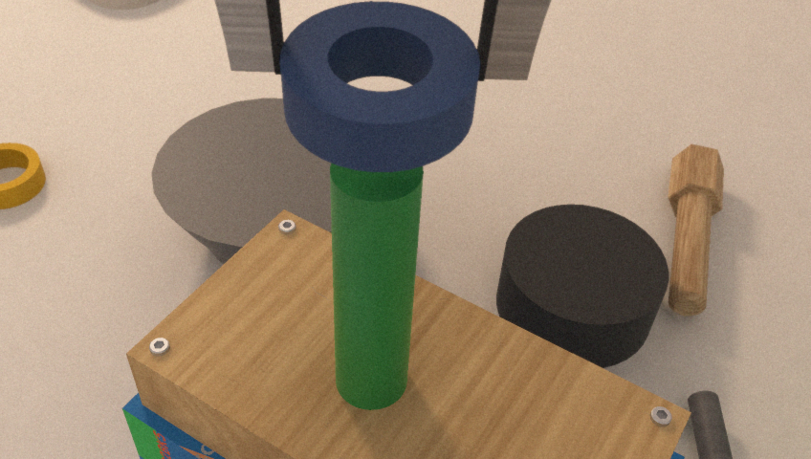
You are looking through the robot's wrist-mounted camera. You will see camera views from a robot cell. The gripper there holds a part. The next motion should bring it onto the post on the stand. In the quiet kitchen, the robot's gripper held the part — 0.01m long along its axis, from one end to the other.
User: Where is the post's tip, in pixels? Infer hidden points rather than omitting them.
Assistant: [376, 169]

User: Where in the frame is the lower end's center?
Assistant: [379, 107]

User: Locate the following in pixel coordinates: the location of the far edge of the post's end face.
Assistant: [377, 140]

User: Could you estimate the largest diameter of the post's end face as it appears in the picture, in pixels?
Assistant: 93

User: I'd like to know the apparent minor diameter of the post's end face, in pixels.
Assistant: 61

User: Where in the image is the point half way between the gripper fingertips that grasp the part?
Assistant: [380, 64]

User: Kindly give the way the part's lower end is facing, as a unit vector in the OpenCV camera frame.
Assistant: [-0.04, 0.66, 0.75]

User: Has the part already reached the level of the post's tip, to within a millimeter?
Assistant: No

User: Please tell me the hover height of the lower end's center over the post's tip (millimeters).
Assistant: 11.1

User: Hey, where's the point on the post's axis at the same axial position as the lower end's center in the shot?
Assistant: [378, 119]

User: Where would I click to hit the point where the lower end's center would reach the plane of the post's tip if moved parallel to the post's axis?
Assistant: [377, 157]

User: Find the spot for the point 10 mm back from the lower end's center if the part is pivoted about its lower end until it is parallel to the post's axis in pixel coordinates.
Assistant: [380, 57]

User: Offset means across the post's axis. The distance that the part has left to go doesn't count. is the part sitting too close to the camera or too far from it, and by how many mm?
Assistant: too far from the camera, 3.3 mm

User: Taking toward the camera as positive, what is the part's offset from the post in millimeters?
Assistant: -3.3 mm

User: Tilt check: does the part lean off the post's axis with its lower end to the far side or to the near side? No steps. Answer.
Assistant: Far side

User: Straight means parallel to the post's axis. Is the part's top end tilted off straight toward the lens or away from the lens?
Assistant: Toward the lens, 3.1 degrees.
